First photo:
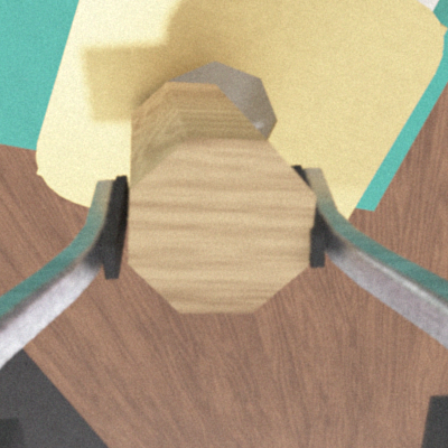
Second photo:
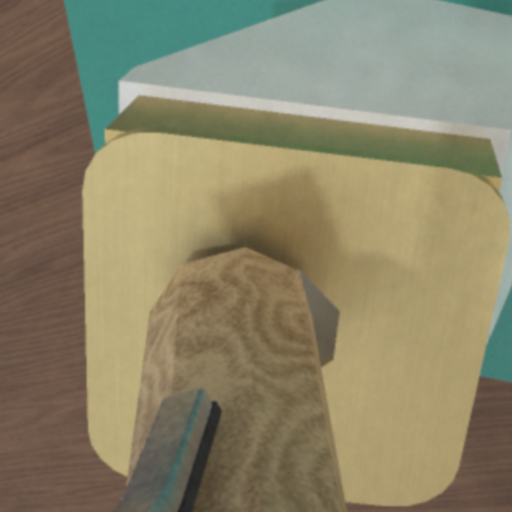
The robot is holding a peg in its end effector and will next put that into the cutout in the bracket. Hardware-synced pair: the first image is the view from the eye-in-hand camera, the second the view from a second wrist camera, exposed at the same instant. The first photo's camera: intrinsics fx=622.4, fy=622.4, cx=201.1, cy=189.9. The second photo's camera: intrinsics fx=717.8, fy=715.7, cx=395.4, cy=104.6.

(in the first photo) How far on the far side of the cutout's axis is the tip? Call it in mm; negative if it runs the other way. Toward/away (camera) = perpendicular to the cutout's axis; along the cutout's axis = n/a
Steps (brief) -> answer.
The first photo: tip at x=187, y=140, cutout at x=215, y=121
The second photo: tip at x=233, y=314, cutout at x=264, y=328
Let g be the gap along the axis, d the offset away from the first photo's camera, and s the offset to the right in the first photo
s ≈ -7.6 mm
In the first photo it looks 4.1 mm out along the axis: 0.39 g + 0.92 d + 0.05 s = 4.1
In the second photo it looks -1.2 mm out along the axis: 0.64 g + 0.41 d + 0.65 s = -1.2
Solving: g = 3.7 mm, d = 3.3 mm
Answer: 3.3
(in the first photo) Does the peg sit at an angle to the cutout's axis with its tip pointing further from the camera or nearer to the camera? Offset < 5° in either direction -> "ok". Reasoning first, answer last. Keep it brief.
If it were straight, the peg would be seen about 25° from end-on
It's seen about 14° from end-on
Its back end leans 25 - 14 = 11° nearer to the camera, so its tip points further from the camera
Answer: further
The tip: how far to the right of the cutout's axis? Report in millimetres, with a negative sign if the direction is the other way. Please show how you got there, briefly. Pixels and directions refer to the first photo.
Tip at x=187, y=140, cutout at x=215, y=121
Gap along the axis ≈ 3.9 mm
Pushed straight in, it lands at x=187, y=134
Its miss has a component of 27.8 px to the left
Scale that way ≈ 3.65 px/mm
Offset = 27.8 / 3.65 = 7.6 mm
Answer: -7.6
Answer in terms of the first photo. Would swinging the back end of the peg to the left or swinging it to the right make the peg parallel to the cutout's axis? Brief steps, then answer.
Tip at x=187, y=140
50 mm back along its center line: x=209, y=196
If it were straight, that would be at x=188, y=245
The difference has a component of 24.0 px to the right
At about 5.09 px/mm, that's 24.0 / 5.09 = 4.7 mm
Its back end leans asin(4.7 / 50) = 5° that way, so its tip points to the left
Answer: left
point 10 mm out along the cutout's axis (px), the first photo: x=216, y=137
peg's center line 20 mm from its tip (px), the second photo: x=235, y=385
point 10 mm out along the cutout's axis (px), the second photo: x=255, y=359
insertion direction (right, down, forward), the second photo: [0.00, -0.36, 0.93]
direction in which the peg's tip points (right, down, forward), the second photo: [-0.22, -0.38, 0.90]
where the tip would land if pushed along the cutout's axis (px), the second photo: x=237, y=303
